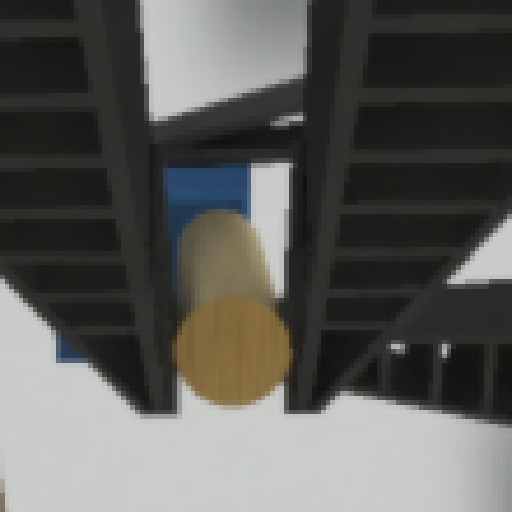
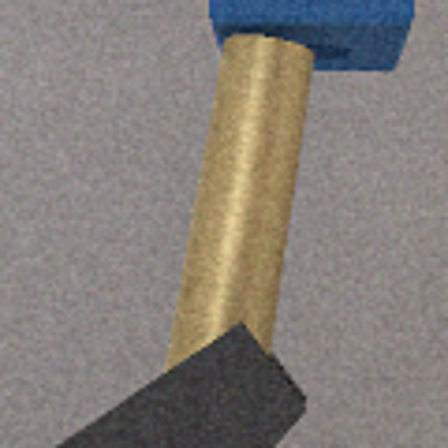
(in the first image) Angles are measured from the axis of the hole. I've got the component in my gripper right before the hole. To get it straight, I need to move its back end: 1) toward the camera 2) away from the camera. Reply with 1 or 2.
2

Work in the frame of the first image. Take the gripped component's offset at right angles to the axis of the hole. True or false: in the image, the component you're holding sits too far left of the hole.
False

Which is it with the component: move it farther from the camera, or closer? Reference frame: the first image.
Move it farther from the camera, 6.9 mm.

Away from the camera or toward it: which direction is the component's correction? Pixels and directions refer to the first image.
Away from the camera.
